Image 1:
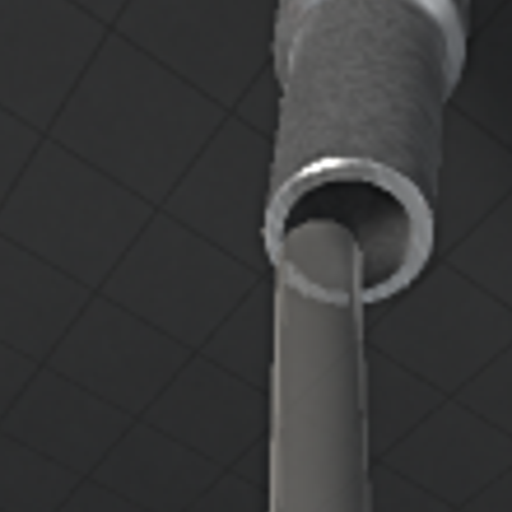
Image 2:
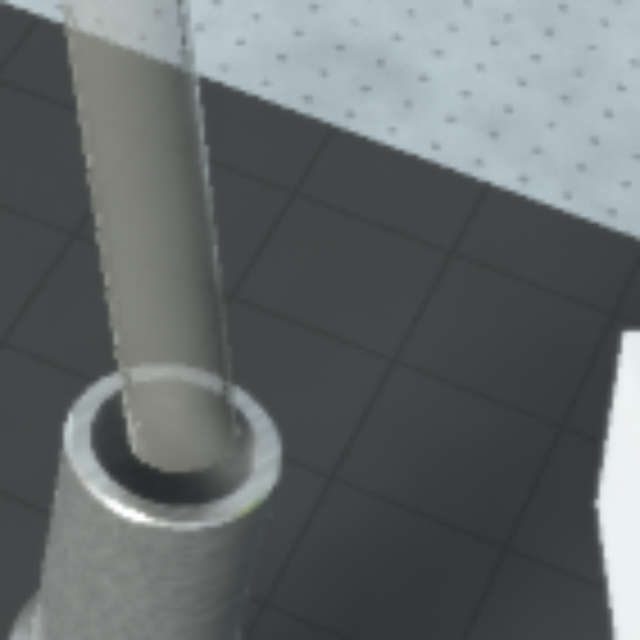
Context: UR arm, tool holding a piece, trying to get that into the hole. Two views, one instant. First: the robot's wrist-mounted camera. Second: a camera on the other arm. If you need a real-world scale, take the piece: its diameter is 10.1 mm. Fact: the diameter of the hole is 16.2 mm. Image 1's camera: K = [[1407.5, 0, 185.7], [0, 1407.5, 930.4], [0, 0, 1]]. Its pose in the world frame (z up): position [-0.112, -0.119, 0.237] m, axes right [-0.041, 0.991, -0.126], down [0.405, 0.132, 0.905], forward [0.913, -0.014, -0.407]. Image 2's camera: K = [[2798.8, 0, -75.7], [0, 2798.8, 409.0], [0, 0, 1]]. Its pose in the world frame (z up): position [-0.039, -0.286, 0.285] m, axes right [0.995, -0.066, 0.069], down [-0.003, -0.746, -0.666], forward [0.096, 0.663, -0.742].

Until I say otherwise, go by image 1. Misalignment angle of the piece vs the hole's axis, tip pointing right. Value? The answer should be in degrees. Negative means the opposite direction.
-4
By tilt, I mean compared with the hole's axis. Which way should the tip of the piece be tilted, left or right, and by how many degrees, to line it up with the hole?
Right, 4 degrees
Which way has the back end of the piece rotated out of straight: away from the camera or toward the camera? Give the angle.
Toward the camera, 13°
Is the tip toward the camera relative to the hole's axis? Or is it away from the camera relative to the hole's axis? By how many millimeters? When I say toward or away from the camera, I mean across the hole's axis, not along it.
Toward, 0.4 mm
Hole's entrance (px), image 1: x=347, y=237
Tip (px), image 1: x=318, y=261
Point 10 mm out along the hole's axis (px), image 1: x=341, y=296
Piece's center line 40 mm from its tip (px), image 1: x=319, y=458
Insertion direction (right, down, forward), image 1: [0.13, -0.90, 0.41]
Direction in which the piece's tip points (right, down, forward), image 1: [0.05, -0.80, 0.60]
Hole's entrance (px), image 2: x=174, y=441
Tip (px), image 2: x=183, y=432
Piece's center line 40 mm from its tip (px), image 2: x=138, y=102
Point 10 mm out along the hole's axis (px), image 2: x=188, y=370
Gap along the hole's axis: 5.0 mm
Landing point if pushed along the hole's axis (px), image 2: x=175, y=467
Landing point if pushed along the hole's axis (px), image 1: x=321, y=233
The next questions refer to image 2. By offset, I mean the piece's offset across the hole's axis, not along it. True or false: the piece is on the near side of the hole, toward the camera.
True
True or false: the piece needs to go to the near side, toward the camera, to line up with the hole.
False
